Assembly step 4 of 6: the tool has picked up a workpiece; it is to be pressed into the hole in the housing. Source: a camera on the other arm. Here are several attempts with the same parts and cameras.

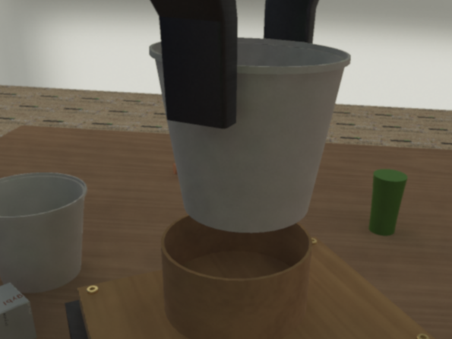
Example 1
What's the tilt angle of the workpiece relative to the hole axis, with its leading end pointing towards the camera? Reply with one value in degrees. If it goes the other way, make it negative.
0

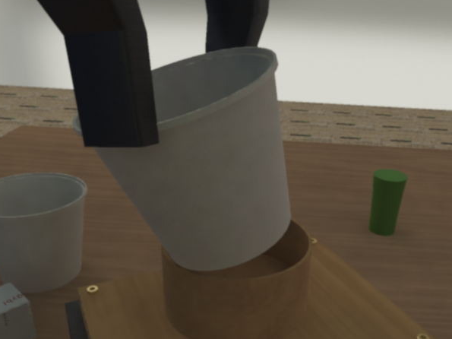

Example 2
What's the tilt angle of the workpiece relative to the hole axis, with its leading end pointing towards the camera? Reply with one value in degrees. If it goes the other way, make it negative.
-5

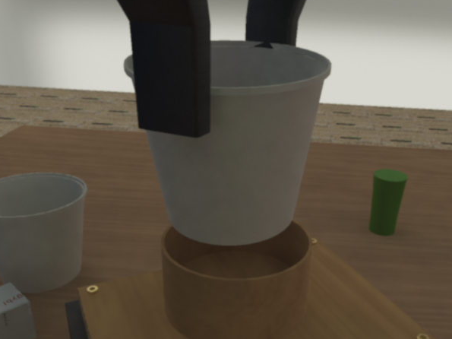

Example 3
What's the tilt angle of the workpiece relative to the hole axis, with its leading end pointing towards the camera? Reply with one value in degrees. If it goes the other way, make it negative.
-4

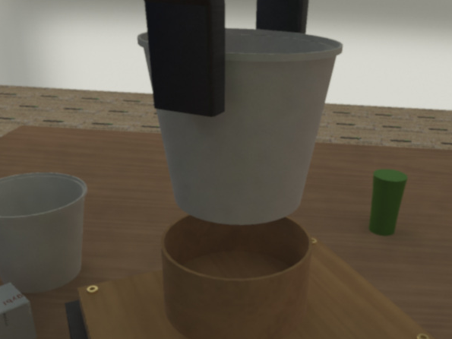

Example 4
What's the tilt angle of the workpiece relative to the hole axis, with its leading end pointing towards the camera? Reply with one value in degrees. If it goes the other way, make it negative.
0
